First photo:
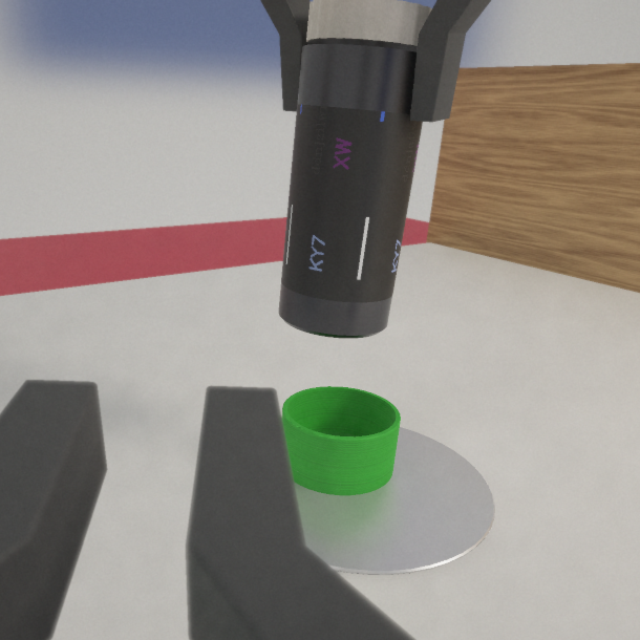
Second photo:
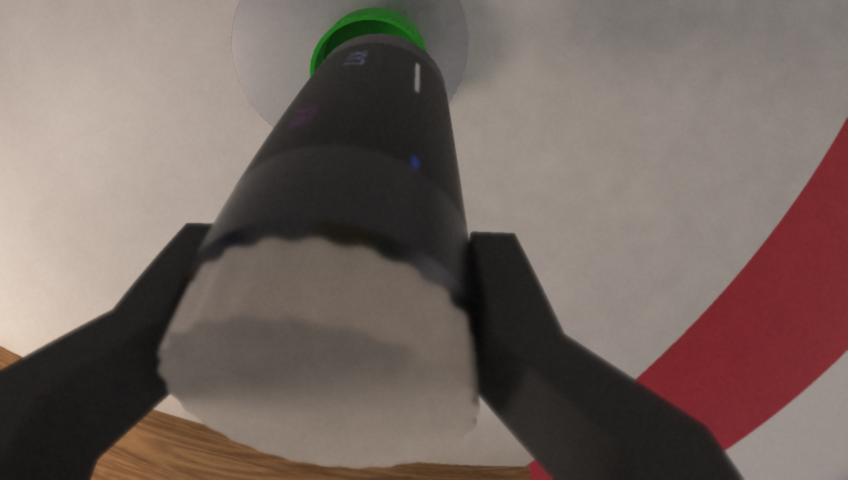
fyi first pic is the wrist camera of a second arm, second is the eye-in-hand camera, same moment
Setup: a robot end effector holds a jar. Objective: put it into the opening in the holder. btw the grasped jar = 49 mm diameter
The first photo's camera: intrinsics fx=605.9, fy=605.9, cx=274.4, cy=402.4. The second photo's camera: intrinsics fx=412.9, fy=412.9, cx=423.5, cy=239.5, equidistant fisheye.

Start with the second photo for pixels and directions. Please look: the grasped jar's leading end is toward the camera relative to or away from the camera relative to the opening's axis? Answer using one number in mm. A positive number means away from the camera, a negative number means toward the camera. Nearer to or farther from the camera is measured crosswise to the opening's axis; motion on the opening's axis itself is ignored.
-4.8

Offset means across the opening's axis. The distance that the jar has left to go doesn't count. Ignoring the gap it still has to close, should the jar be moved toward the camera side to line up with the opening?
No

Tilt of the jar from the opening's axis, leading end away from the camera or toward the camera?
Toward

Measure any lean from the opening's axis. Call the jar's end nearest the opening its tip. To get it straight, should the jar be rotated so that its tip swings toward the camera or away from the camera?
Away from the camera

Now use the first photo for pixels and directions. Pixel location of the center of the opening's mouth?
(341, 410)

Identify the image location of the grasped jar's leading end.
(332, 321)

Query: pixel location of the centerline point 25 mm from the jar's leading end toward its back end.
(339, 265)

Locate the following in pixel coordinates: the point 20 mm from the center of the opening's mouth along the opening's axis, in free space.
(345, 371)

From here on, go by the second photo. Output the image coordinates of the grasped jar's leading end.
(379, 97)

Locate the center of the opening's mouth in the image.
(369, 73)

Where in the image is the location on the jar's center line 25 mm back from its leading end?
(372, 125)

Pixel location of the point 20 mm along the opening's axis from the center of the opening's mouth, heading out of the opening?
(365, 86)

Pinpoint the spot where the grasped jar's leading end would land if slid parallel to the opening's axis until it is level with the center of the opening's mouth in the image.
(384, 67)

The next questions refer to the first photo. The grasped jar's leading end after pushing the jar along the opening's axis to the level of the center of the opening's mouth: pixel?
(324, 408)

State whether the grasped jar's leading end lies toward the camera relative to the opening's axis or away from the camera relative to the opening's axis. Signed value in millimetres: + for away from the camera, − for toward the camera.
0.7

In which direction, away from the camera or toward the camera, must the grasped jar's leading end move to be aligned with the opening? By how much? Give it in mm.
Toward, 0.7 mm

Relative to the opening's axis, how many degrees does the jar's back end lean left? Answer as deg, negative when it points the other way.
-3

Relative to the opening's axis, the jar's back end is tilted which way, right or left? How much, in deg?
Right, 3 deg
